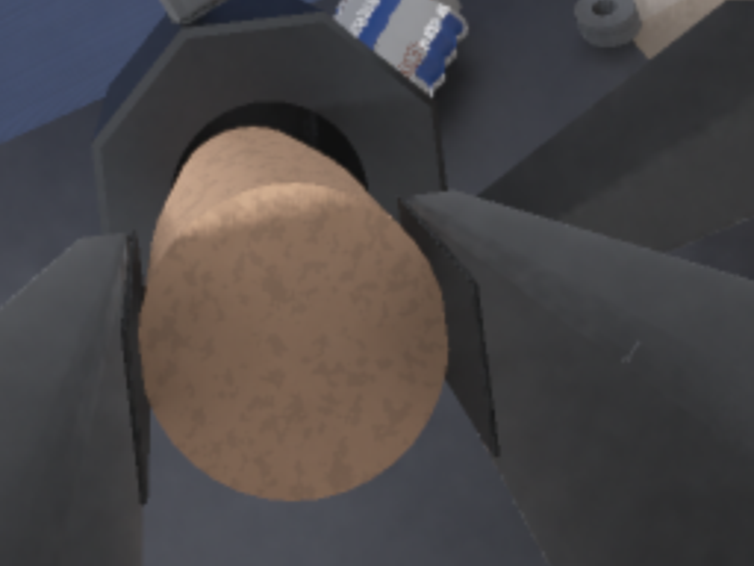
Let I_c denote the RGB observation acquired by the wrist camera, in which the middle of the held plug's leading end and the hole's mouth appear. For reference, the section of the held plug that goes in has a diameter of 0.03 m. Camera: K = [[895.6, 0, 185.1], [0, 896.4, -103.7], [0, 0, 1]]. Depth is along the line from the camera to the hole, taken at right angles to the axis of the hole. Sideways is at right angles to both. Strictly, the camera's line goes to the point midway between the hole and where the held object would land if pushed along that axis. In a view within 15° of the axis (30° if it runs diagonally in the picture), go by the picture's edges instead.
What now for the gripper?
Shift the held plug 3 mm to the right. Then push it straight in.
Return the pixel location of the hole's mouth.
(269, 201)
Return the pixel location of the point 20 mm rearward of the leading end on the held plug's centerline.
(267, 255)
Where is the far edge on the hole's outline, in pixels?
(305, 296)
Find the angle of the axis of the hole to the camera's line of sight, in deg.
18.4
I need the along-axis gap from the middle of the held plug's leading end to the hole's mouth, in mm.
0
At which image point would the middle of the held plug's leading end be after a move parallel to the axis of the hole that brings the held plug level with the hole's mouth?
(252, 207)
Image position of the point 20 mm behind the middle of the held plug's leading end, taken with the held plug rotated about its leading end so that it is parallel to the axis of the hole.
(269, 256)
